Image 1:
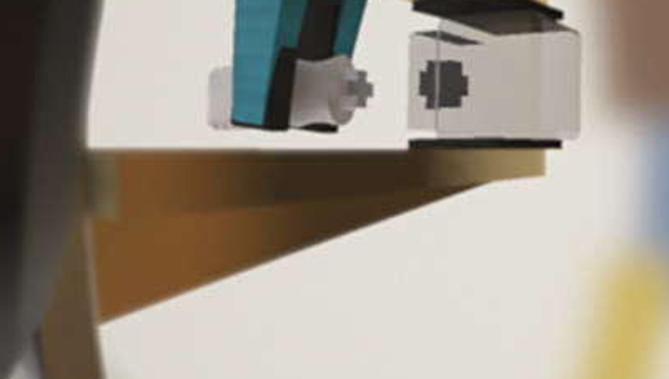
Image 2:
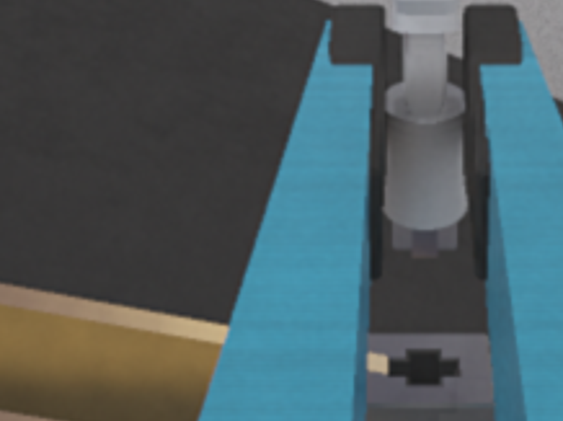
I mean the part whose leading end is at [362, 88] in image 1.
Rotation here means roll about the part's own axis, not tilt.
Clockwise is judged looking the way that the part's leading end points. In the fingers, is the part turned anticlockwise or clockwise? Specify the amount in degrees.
0°
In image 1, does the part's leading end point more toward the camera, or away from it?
toward
